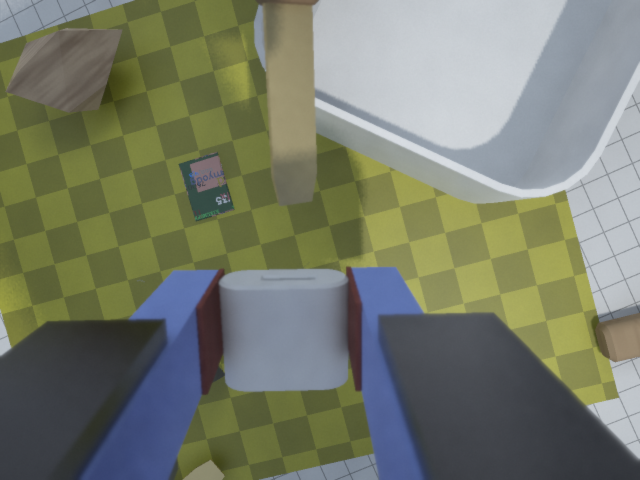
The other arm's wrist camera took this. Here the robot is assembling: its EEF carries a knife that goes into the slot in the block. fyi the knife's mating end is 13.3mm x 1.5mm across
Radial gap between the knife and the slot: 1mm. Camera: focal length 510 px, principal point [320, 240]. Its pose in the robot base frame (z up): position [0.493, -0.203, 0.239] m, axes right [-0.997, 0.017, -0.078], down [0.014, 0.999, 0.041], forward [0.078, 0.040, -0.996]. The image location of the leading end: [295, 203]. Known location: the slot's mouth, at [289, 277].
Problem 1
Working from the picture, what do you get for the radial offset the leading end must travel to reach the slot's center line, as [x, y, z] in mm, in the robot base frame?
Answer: [2.7, -0.6, -2.6]
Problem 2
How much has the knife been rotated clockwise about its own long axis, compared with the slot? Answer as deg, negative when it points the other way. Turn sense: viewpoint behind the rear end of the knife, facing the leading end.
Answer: -30
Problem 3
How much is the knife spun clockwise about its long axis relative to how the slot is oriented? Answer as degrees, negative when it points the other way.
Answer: -30
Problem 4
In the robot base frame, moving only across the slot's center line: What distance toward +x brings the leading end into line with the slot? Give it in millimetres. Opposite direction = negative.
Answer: 2.7
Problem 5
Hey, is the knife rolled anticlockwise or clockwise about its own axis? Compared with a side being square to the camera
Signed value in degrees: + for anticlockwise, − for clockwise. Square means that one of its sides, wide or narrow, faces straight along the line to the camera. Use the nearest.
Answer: 28
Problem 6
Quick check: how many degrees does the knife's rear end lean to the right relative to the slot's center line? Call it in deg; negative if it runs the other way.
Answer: -1
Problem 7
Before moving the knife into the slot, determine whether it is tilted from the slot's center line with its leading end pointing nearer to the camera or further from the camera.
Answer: Further
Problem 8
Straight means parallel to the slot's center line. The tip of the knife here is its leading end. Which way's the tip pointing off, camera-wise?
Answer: Away from the camera.
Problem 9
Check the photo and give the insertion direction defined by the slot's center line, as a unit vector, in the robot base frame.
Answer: [0.02, 0.98, -0.21]
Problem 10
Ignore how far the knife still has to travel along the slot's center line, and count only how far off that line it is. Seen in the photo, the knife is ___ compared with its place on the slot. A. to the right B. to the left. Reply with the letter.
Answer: A
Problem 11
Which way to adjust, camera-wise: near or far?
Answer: Far.
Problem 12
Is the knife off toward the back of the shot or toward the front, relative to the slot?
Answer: Toward the front
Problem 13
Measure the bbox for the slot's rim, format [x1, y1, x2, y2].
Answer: [263, 275, 315, 279]
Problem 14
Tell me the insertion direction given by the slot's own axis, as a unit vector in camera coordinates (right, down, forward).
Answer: [0.01, 0.97, 0.25]
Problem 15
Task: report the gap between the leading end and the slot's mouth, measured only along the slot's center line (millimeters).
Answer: 22.5 mm
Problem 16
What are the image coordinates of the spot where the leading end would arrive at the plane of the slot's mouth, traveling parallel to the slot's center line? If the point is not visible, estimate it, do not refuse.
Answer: [297, 280]
